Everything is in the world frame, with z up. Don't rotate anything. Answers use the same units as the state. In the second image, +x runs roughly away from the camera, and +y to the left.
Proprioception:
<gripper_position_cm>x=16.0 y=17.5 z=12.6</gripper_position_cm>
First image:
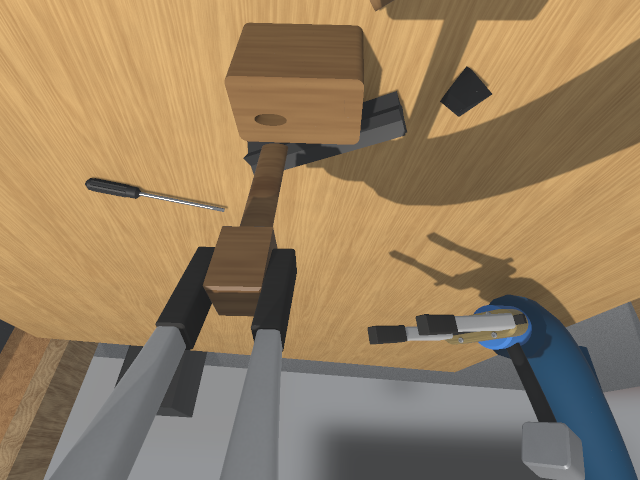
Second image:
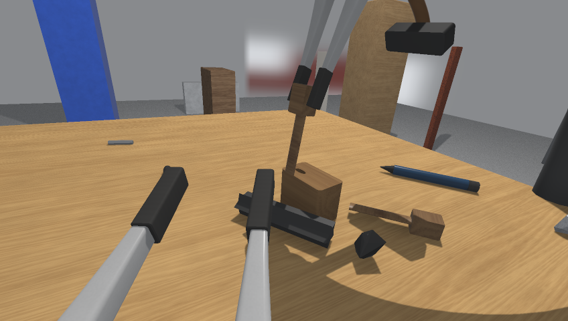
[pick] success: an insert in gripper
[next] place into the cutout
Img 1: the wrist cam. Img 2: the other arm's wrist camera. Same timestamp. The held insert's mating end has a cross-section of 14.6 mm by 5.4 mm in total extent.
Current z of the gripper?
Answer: 12.6
